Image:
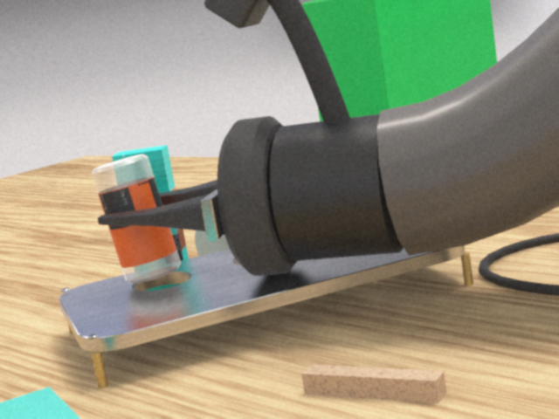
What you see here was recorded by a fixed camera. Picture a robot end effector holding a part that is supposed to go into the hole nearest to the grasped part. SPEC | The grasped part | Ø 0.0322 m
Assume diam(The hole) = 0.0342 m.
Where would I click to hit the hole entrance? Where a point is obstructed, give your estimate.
(161, 281)

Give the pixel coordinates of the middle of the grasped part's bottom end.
(154, 274)

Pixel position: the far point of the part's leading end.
(153, 270)

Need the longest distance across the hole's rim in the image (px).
61 px

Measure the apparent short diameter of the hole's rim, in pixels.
16 px

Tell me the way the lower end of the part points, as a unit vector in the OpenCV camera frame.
[0.28, 0.95, 0.14]

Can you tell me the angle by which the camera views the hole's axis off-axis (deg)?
75.0°

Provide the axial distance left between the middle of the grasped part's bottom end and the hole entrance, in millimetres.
4.6 mm

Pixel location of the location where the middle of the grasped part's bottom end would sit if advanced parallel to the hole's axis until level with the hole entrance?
(155, 282)

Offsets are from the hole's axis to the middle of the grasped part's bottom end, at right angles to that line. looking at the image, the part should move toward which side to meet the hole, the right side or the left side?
the right side

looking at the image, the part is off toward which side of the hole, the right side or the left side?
the left side

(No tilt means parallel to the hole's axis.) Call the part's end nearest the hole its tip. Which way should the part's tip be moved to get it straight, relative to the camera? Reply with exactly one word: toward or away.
away

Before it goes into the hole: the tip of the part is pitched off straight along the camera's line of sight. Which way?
Toward the lens

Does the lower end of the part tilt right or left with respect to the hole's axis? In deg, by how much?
Right, 6.3°

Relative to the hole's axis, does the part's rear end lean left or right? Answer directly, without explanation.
Left
